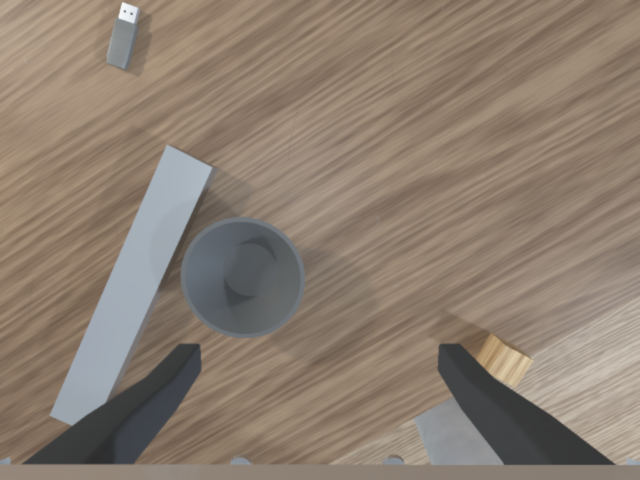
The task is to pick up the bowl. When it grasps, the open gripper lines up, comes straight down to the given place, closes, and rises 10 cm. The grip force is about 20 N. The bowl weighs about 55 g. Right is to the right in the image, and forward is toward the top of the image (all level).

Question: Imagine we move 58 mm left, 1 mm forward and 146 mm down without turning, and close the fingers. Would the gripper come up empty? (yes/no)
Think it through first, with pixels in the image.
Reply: Open fingertips: (183, 274) and (311, 274)
Their height above the table: 17 mm
Way in: clear.
The fingers overlap it by 16 mm from their tips.
Width at the pads: 93 mm
Once gripped, the pads press on it head-on.
Weight: about 55 g
Center of mass: (247, 273), 1 mm horizontally from the middle of where it's gripped
The pads can hold that.
Answer: no
